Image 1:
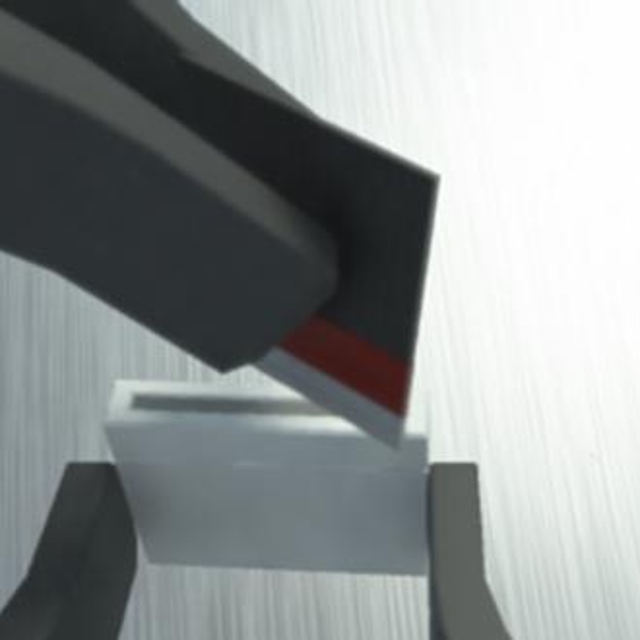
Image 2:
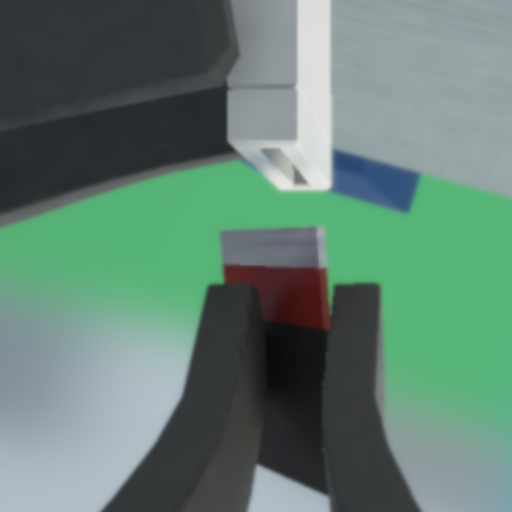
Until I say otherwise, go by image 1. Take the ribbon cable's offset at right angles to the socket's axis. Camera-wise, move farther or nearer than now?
Farther

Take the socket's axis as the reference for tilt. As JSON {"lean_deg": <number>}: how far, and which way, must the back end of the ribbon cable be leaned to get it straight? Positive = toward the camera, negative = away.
{"lean_deg": 2}

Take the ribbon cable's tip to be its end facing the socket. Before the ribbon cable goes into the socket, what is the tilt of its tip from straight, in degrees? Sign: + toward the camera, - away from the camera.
+2°

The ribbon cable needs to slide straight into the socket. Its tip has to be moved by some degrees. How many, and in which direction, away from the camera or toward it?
2 degrees, away from the camera.

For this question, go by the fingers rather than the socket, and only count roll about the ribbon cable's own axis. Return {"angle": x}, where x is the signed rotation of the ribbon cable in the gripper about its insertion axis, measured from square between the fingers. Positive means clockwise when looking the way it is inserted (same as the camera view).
{"angle": 32}

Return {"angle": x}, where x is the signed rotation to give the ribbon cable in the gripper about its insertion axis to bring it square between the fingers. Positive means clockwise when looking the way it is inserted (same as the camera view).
{"angle": -32}

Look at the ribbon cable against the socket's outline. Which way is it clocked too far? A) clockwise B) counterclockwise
A

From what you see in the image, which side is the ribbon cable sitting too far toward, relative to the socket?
The right

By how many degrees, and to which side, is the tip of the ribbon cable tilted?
7° to the left

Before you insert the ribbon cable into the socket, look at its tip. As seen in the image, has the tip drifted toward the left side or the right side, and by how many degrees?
The left side, 7 degrees

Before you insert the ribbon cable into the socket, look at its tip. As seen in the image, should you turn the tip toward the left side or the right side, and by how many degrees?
The right side, 7 degrees
